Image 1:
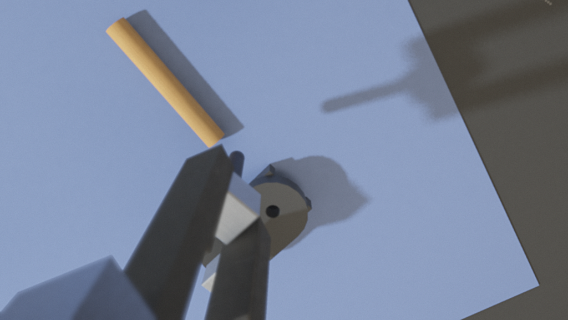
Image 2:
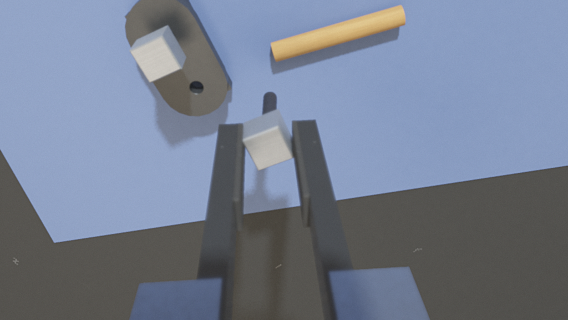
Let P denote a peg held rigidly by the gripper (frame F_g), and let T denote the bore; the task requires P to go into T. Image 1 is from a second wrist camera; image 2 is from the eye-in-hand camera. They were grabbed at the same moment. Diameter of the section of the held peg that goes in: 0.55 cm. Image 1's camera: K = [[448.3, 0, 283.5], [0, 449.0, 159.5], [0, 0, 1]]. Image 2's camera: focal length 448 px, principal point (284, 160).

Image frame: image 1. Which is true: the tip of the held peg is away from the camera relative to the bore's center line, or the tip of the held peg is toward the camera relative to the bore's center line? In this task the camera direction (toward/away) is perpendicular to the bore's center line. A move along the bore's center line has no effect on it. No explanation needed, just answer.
Toward

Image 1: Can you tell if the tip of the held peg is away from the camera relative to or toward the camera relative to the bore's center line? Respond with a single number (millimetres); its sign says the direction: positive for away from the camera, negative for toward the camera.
-25.8

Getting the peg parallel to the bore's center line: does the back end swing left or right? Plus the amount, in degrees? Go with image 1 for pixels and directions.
Left, 1°

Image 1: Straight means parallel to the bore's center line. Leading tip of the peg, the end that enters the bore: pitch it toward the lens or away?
Away

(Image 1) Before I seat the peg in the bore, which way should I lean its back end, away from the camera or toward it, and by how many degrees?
Toward the camera, by 2 degrees.

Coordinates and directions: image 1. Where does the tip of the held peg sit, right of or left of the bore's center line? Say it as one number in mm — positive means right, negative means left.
-15.9

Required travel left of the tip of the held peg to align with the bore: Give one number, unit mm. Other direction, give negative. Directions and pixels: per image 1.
-15.9
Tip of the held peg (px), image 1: (236, 157)
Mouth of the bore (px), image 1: (272, 211)
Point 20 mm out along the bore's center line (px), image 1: (271, 238)
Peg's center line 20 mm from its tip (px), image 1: (231, 183)
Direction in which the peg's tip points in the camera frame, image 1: [-0.02, -0.41, 0.91]
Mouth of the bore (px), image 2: (196, 87)
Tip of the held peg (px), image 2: (270, 97)
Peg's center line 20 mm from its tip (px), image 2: (269, 121)
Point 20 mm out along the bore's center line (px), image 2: (190, 108)
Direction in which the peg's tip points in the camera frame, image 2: [-0.01, -0.54, 0.84]
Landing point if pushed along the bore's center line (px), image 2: (269, 84)
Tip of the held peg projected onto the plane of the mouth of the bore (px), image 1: (240, 145)

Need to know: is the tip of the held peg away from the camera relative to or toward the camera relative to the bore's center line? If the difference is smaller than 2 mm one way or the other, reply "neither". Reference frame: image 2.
Toward
